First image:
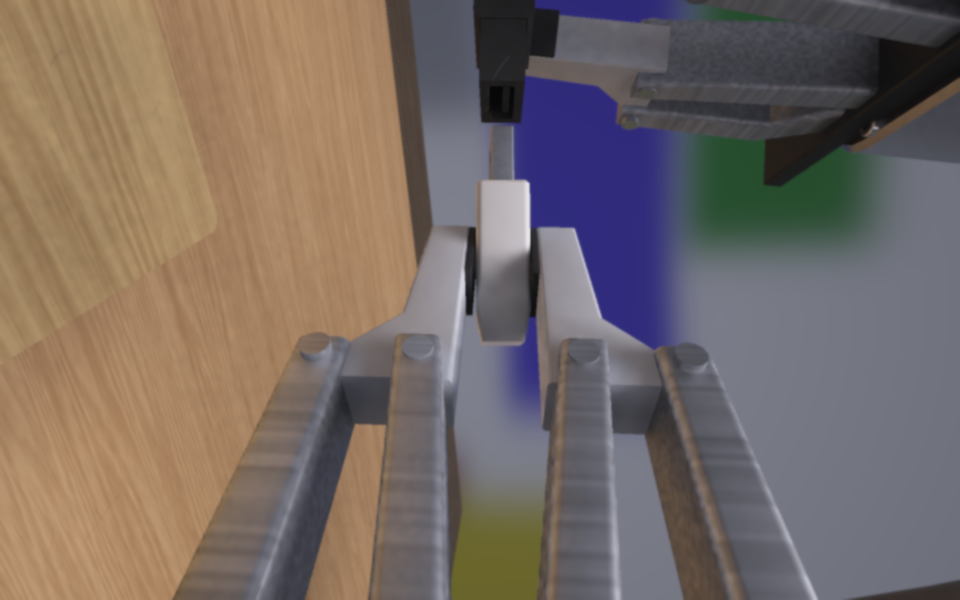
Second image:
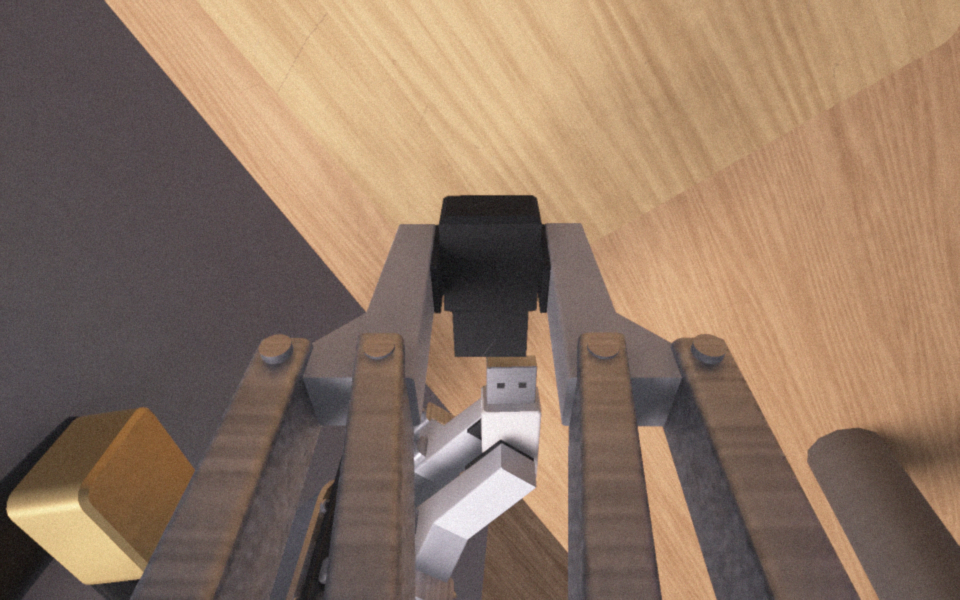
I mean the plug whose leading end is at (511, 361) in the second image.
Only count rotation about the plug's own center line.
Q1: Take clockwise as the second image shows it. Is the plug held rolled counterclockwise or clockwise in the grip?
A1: Counterclockwise
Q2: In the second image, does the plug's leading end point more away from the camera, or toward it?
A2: Toward
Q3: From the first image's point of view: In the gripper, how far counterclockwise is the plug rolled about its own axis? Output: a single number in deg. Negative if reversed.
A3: -2
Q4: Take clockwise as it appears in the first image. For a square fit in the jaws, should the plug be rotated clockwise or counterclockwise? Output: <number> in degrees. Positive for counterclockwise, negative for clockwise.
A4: 2
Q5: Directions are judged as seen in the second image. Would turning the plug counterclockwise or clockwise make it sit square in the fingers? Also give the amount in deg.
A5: Clockwise, 2°
